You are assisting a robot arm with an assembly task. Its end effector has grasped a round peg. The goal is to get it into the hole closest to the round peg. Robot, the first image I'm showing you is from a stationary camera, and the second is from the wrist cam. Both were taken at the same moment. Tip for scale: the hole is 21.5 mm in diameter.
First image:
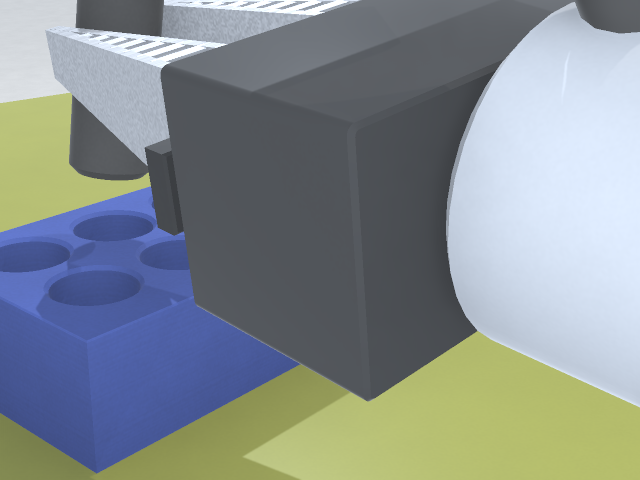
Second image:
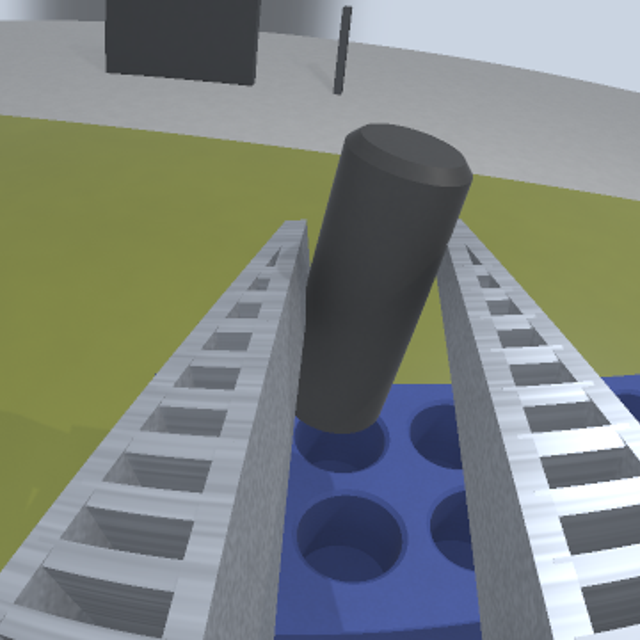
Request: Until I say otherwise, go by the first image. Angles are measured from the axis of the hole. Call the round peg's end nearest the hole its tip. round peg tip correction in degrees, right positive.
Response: 7
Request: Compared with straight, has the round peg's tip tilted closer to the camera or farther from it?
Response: Closer to the camera.
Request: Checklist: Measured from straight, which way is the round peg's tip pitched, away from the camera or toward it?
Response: The tip is pitched 5° toward the camera.
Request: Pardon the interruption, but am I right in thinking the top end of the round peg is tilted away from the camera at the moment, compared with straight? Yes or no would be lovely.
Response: Yes
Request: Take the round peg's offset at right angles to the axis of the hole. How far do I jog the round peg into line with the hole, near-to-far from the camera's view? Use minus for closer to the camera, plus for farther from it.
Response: +6.9 mm
